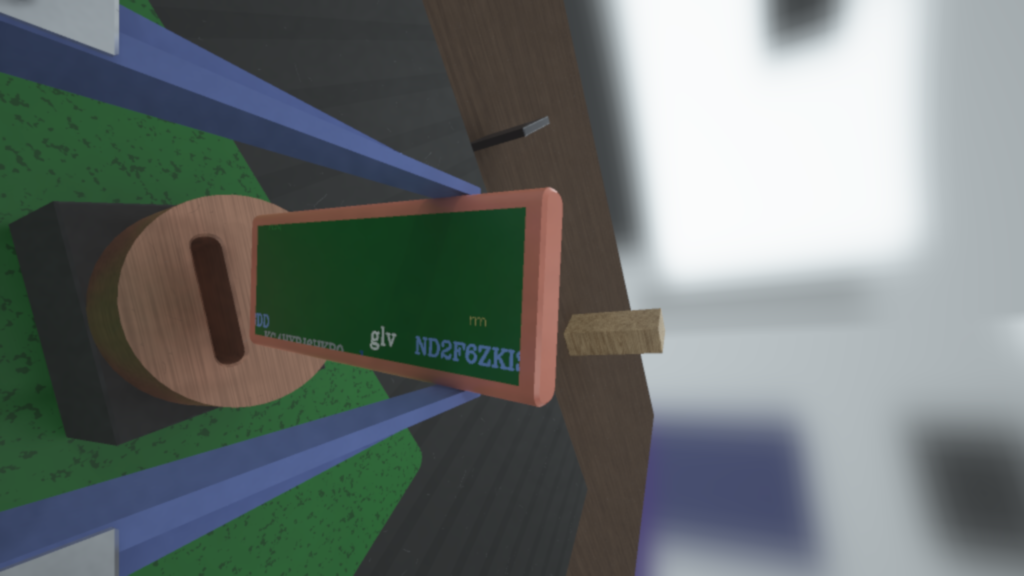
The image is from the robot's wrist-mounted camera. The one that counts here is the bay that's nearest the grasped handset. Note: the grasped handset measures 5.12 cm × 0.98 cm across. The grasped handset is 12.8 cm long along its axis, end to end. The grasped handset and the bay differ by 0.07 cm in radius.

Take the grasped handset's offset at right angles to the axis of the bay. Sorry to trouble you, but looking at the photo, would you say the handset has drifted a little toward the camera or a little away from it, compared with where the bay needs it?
away
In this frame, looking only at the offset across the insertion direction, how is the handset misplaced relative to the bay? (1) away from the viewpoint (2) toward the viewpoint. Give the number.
1
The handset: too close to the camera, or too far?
Too far
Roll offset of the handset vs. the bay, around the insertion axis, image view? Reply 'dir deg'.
cw 9
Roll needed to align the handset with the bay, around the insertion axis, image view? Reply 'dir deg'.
ccw 9
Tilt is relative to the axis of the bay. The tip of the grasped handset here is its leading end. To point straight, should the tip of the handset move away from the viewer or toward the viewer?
toward
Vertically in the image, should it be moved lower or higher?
Lower
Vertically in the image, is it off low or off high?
High
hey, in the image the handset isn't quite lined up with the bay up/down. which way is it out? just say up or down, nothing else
up
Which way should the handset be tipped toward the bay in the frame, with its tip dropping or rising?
dropping
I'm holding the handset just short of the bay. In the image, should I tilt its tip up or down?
Down
